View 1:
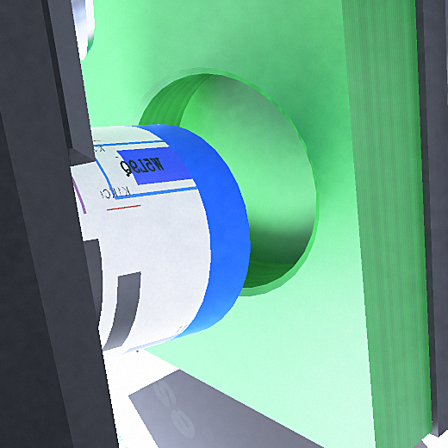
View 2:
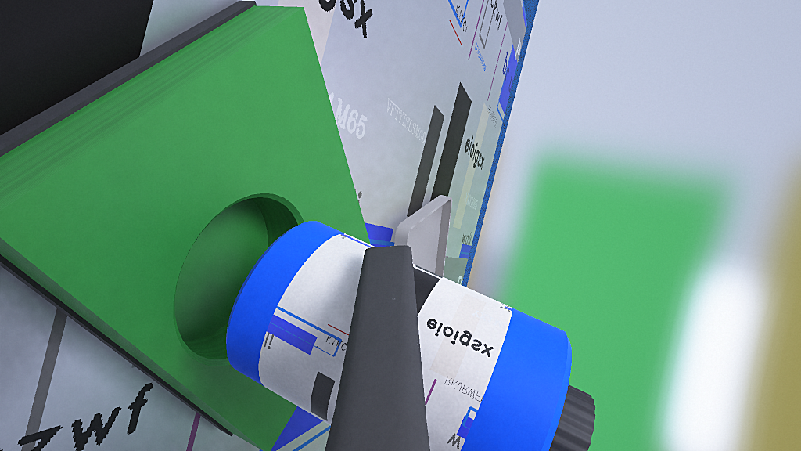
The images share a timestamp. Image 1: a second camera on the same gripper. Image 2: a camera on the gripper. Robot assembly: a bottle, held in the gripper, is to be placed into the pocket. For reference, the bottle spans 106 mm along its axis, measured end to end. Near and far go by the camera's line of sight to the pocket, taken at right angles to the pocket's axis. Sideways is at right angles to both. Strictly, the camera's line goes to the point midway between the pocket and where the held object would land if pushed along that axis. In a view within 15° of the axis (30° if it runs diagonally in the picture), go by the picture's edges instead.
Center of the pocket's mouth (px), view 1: (200, 188)
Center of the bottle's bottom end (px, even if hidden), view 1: (163, 229)
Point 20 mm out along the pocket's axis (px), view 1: (148, 208)
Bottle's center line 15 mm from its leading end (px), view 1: (119, 236)
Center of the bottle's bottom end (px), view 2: (281, 292)
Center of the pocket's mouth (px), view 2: (253, 279)
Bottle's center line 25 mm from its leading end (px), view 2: (341, 323)
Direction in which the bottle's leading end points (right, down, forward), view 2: [-0.89, -0.38, 0.25]
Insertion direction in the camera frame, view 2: [-0.89, -0.23, 0.39]
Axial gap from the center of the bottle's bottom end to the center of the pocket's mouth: 19.6 mm
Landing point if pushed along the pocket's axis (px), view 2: (241, 277)
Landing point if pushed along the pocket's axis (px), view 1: (214, 207)
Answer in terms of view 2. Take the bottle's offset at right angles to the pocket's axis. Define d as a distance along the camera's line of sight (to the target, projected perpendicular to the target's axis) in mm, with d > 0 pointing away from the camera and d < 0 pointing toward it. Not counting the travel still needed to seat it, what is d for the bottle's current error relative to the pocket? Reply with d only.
-7.0
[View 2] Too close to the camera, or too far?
Too close.
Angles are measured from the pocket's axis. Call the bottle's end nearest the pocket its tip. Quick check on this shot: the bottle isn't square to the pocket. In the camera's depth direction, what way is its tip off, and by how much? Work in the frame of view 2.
Toward the camera, 10°
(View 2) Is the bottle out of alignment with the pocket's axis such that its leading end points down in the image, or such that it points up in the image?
Up
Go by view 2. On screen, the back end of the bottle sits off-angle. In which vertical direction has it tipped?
Down
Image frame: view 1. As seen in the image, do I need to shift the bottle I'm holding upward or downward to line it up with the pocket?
upward
